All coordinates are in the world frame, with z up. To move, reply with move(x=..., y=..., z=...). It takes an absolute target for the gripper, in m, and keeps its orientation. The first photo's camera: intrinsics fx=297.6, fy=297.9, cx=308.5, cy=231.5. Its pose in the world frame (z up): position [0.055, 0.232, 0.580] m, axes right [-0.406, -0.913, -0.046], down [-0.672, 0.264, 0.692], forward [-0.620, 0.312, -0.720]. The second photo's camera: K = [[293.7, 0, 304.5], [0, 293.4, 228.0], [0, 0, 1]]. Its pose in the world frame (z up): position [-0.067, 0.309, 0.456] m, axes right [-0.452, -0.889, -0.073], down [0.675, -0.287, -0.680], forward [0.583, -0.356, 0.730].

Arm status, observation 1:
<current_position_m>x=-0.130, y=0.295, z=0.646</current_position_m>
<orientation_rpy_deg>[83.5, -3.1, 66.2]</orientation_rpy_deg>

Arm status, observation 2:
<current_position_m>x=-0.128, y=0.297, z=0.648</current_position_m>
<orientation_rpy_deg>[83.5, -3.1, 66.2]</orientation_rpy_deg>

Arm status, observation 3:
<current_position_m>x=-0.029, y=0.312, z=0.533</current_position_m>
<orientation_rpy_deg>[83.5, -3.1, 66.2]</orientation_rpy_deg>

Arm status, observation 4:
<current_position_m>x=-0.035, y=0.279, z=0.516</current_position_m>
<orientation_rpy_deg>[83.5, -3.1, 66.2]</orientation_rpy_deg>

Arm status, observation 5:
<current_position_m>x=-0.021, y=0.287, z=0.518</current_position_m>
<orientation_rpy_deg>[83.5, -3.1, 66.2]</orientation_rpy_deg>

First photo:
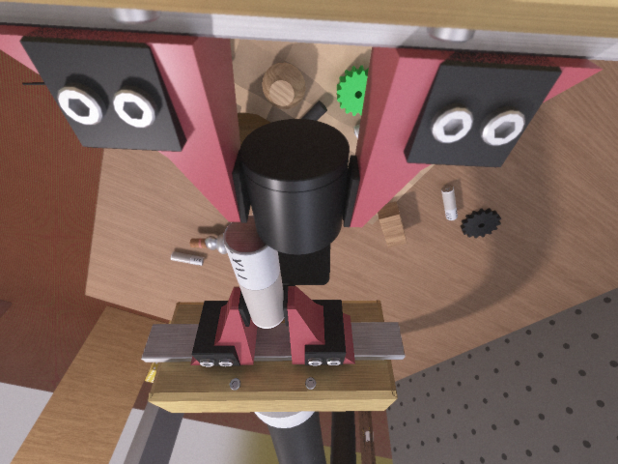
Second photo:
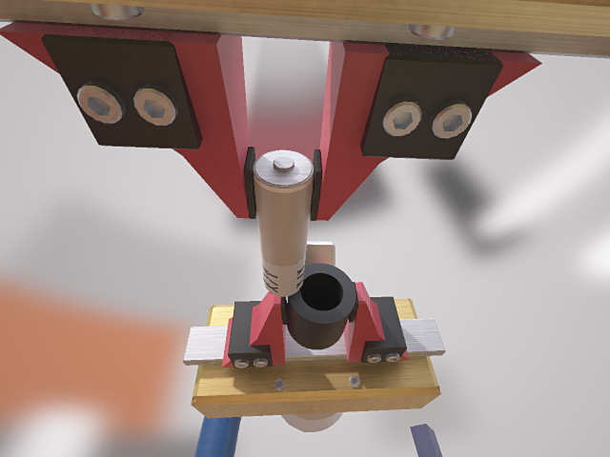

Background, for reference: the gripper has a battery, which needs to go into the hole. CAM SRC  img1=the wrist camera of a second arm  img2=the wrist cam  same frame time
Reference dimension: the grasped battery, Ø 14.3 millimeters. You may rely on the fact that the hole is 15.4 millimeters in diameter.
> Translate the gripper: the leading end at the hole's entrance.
move(x=-0.025, y=0.274, z=0.513)

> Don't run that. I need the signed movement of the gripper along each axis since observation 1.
x=0.109, y=-0.008, z=-0.128

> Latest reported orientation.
[83.5, -3.1, 66.2]

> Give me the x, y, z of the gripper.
x=-0.021, y=0.287, z=0.518
